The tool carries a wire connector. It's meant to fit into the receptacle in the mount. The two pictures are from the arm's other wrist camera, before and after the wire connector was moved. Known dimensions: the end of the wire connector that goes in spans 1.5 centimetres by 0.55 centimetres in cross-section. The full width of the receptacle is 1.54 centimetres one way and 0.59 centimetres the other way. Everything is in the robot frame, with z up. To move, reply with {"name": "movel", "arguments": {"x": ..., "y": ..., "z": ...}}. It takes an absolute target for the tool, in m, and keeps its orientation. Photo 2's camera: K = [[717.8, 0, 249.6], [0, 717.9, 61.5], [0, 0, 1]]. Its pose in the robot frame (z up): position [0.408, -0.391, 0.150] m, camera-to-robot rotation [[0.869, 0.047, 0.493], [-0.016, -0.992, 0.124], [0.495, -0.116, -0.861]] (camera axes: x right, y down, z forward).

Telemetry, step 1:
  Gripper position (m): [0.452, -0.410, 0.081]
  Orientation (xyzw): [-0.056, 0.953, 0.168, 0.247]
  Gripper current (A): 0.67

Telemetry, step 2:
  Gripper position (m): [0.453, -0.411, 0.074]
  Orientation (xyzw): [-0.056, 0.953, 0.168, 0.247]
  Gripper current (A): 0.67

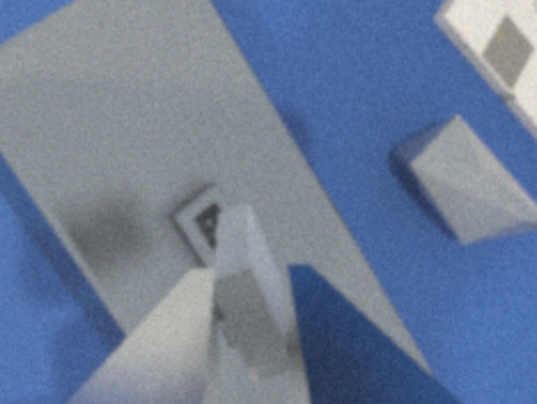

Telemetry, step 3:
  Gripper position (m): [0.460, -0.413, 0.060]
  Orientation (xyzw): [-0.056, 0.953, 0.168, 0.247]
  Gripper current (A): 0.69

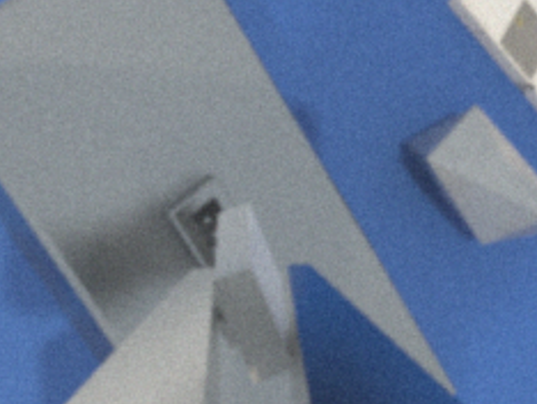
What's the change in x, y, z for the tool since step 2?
[0.007, -0.002, -0.014]
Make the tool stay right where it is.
{"name": "movel", "arguments": {"x": 0.460, "y": -0.413, "z": 0.060}}
